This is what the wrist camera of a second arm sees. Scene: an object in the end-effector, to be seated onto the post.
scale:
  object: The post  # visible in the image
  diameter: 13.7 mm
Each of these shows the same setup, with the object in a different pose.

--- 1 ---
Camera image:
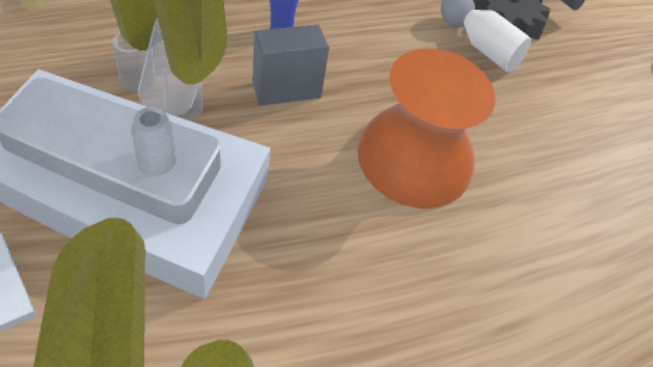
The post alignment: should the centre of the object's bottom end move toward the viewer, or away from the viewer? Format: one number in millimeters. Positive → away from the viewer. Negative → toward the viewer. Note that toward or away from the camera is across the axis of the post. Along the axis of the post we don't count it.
-1

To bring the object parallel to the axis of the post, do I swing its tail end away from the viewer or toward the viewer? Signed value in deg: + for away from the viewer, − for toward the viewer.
-4

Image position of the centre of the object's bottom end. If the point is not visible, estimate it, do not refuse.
(165, 96)

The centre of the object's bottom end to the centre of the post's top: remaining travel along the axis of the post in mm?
8 mm

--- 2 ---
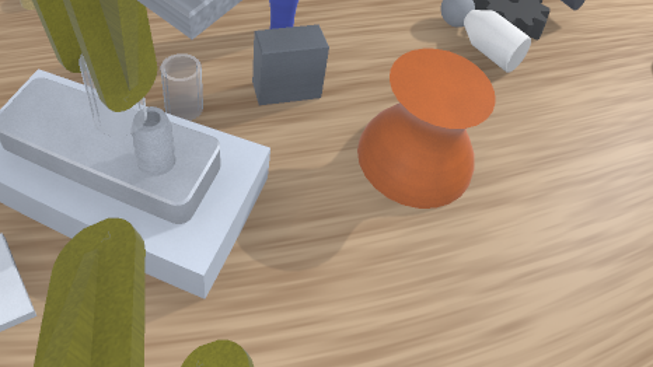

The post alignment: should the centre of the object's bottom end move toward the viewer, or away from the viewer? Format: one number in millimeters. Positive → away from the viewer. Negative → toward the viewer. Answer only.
-3

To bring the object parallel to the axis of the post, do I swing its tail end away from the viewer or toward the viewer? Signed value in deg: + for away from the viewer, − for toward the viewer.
0

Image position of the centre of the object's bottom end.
(120, 116)

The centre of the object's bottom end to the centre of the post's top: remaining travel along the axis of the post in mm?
0 mm

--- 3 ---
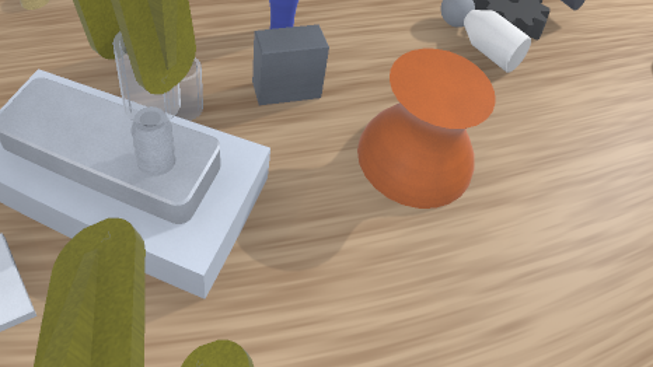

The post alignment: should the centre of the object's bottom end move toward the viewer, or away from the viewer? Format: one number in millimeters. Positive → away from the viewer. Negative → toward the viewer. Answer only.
+2

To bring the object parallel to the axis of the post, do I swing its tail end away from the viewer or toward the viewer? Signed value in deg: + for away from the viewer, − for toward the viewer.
0

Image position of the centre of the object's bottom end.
(152, 104)

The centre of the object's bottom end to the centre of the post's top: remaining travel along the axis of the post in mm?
9 mm

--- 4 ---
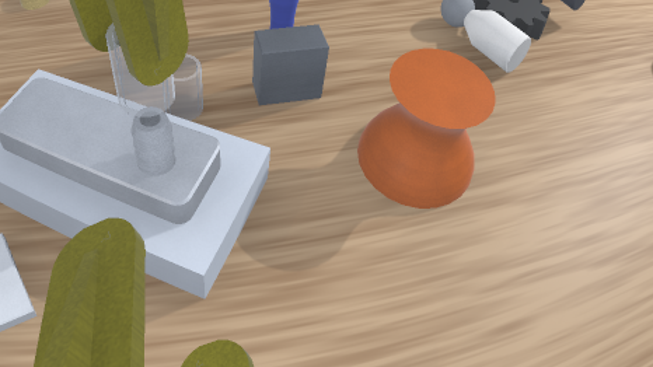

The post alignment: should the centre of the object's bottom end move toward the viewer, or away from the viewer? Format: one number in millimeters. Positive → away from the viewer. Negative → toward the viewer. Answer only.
0

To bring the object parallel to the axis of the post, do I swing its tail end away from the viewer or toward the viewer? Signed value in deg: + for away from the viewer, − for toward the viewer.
0

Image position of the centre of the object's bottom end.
(146, 96)

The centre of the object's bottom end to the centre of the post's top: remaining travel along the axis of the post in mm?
10 mm

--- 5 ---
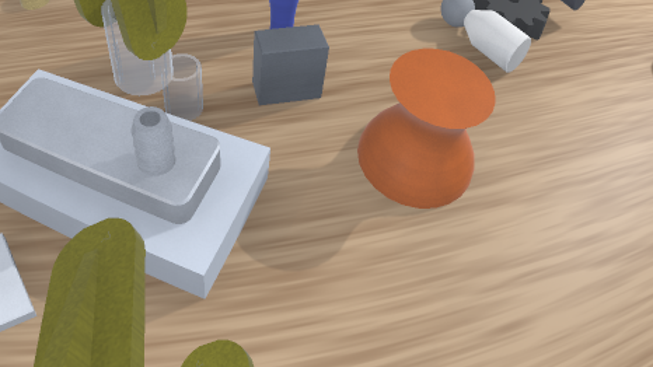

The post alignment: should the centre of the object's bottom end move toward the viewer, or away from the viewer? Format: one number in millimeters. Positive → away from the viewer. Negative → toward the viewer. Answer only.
0

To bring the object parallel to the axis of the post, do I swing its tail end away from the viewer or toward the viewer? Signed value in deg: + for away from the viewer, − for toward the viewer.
0

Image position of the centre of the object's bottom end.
(143, 75)

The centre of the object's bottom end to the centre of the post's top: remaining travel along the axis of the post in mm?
19 mm
